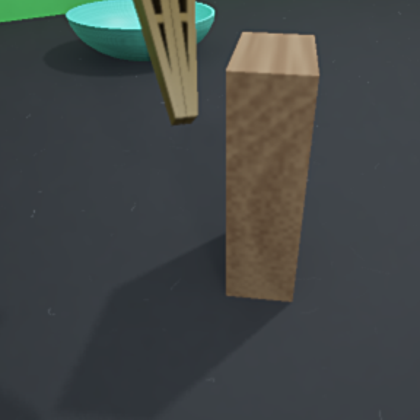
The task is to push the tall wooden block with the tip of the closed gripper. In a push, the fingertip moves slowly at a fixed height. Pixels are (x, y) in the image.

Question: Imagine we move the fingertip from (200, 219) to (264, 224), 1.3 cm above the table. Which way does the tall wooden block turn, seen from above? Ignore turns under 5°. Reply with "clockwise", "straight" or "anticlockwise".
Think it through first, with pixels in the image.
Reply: In the image, it goes mostly right.
The center of mass is at (268, 171). Projected to the push's height, it's at (264, 240).
The push's line passes above the center of mass.
Pushing right, above the center of mass, turns it clockwise.
Answer: clockwise
